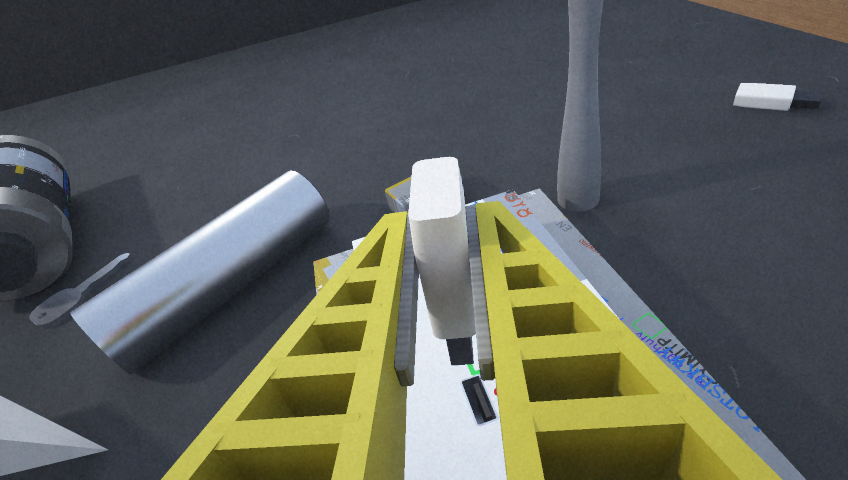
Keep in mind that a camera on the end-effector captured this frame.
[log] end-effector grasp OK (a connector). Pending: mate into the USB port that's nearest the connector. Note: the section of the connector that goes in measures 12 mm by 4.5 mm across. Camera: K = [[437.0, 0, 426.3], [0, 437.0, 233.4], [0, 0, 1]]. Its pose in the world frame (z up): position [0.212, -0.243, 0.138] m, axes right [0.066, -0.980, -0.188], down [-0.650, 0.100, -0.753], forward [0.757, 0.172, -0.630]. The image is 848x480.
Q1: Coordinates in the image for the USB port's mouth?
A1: (478, 399)

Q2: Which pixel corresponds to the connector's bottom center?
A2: (461, 340)

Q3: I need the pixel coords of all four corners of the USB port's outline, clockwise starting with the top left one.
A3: (461, 381), (478, 375), (497, 418), (477, 425)

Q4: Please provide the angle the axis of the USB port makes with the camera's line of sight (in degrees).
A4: 29°

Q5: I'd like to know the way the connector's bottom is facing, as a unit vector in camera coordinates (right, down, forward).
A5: [0.15, 0.77, 0.62]

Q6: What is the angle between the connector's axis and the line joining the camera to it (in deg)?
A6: 37°

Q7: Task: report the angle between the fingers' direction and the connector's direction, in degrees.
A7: 90°

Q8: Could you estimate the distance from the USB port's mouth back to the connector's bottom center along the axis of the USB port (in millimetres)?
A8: 28.2 mm

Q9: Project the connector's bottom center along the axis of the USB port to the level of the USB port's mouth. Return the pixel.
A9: (477, 409)

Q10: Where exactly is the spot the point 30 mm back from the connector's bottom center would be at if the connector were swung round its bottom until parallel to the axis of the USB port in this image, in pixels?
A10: (435, 229)

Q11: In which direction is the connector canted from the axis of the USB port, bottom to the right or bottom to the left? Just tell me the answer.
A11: left

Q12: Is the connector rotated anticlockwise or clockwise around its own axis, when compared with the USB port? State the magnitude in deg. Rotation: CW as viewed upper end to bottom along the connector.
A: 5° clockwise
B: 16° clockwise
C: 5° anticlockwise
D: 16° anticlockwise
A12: B

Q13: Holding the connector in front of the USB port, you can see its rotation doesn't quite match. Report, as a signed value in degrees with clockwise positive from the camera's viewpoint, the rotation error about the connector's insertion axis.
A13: +16 degrees

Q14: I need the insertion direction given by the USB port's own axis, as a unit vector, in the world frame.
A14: [0.00, 0.00, -1.00]

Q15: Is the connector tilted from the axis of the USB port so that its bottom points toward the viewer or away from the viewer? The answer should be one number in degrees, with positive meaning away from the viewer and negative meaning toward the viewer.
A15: -1

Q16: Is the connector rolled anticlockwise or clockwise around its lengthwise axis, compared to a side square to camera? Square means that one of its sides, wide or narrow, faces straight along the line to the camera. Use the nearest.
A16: clockwise

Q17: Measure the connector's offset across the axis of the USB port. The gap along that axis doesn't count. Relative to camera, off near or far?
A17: Near
